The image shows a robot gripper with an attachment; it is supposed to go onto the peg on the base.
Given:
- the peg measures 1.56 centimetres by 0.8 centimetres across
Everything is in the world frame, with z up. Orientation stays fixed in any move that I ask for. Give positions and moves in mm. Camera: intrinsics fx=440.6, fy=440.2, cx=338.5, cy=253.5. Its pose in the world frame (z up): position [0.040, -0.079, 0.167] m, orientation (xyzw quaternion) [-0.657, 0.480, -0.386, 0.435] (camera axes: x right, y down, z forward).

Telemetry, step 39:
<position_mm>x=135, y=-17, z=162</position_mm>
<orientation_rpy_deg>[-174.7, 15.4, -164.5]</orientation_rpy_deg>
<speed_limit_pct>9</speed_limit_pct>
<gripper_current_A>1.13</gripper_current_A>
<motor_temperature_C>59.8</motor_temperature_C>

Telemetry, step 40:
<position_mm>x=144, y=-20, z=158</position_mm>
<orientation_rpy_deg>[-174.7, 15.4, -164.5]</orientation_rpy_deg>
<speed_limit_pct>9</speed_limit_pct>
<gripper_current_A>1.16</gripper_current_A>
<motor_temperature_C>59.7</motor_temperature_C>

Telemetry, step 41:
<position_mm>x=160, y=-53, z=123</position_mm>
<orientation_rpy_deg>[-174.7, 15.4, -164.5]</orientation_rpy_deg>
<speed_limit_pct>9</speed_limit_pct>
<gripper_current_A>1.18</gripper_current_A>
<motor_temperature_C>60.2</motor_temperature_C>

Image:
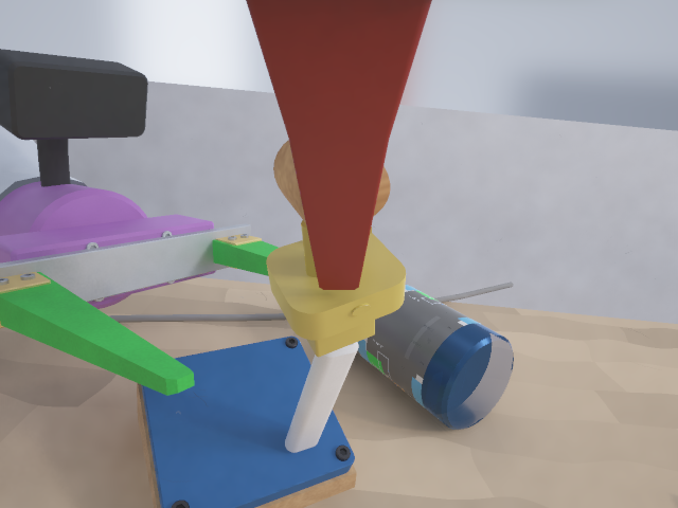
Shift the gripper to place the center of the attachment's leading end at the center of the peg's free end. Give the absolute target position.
x=164, y=-53, z=117
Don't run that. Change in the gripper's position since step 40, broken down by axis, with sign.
x=16, y=-33, z=-35
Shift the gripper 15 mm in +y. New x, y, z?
x=160, y=-38, z=123
